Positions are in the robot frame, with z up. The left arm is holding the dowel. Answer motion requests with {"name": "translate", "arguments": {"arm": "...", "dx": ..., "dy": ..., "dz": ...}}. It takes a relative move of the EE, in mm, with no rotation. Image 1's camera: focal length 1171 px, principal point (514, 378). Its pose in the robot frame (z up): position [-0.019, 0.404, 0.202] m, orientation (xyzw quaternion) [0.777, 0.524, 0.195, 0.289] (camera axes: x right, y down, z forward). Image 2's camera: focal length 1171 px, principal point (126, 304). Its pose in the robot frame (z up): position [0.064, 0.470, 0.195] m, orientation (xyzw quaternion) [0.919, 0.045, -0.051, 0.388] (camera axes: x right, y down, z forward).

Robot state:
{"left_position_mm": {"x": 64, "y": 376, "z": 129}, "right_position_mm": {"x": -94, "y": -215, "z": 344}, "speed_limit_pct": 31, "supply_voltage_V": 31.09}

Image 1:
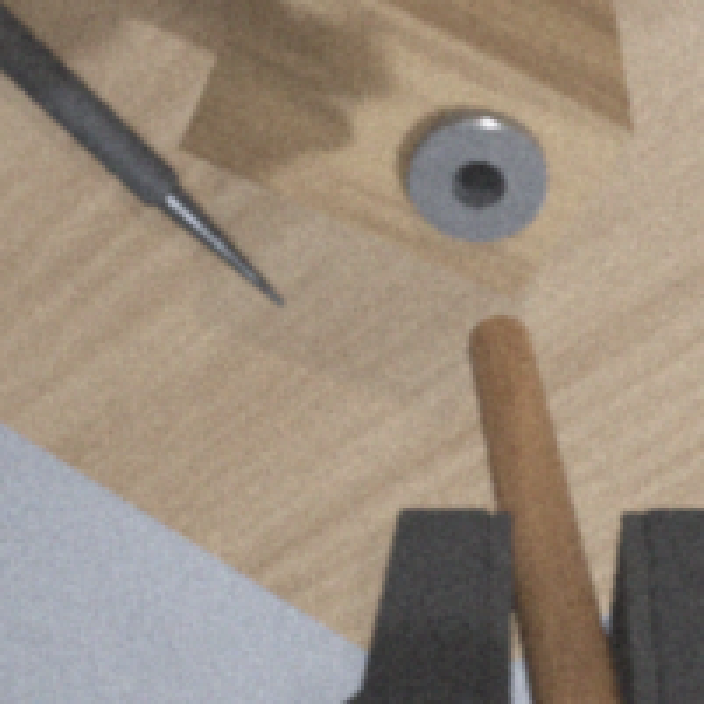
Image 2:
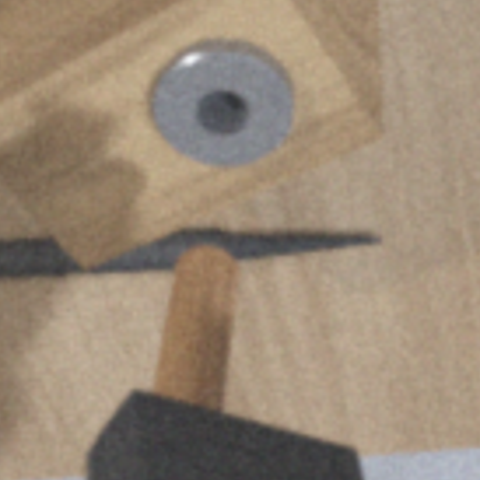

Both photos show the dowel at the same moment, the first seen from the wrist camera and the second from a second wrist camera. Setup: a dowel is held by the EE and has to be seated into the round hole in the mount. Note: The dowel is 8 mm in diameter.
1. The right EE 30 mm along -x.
{"name": "translate", "arguments": {"arm": "right", "dx": -30, "dy": 0, "dz": 0}}
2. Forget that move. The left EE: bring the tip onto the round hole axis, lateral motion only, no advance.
{"name": "translate", "arguments": {"arm": "left", "dx": -1, "dy": -4, "dz": 0}}
